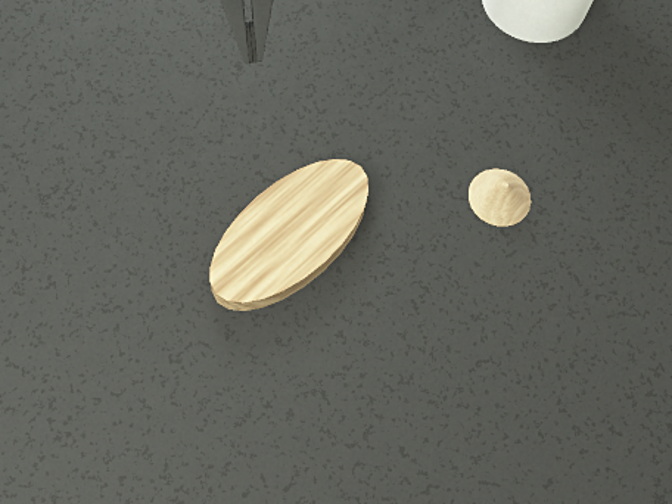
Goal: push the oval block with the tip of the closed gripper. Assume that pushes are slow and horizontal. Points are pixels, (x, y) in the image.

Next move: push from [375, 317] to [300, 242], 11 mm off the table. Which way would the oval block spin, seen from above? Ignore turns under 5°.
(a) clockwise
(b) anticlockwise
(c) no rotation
c
